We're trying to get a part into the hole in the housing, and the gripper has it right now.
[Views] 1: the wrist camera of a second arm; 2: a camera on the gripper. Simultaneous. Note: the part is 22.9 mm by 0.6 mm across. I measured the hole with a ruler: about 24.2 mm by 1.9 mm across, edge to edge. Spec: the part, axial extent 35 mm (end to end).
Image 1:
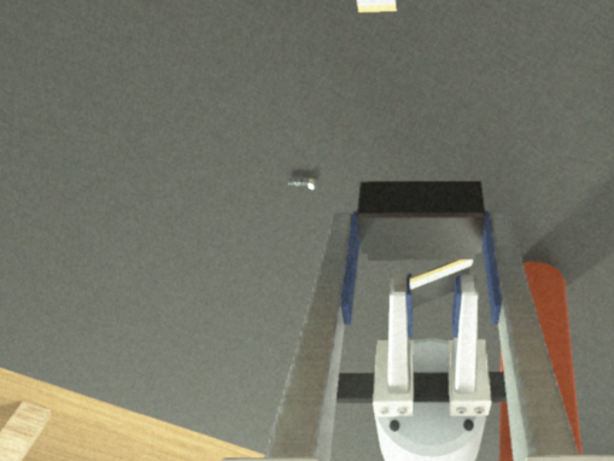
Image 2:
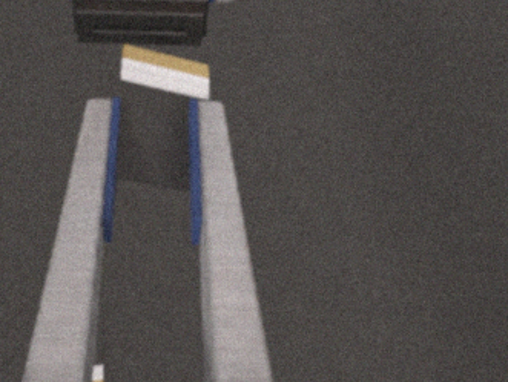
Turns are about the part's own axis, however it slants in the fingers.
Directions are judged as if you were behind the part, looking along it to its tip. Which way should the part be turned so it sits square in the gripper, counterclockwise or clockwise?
counterclockwise
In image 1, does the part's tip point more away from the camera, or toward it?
toward
